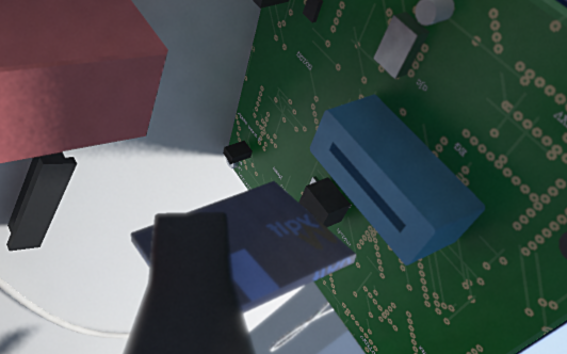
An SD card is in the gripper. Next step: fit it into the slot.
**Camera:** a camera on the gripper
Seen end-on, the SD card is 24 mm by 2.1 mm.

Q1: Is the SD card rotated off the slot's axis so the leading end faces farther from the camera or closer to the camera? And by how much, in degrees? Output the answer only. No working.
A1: Farther, 1 degree

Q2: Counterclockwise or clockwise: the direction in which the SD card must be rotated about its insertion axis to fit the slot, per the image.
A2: clockwise

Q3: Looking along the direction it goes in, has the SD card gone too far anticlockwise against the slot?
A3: Yes

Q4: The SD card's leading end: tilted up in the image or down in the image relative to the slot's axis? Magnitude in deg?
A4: 0 degrees

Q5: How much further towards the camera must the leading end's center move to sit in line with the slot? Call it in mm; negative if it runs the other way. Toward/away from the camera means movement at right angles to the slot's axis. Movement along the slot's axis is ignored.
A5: -7.5

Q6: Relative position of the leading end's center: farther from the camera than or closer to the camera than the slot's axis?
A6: Closer

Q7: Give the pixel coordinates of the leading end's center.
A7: (311, 218)

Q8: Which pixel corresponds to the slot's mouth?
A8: (365, 185)

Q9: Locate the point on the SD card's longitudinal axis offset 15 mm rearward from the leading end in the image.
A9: (245, 245)

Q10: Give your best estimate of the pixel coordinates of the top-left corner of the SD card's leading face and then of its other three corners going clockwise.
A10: (274, 180), (357, 253), (354, 262), (273, 188)

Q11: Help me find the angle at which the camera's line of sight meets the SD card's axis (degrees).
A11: 57 degrees

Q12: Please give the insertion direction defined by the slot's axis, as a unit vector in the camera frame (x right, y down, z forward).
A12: [0.88, -0.32, 0.35]

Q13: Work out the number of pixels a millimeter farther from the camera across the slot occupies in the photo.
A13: 3.0

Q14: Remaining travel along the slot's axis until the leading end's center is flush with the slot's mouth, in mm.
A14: 20.0 mm

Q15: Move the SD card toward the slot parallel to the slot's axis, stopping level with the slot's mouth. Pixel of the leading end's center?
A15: (391, 185)
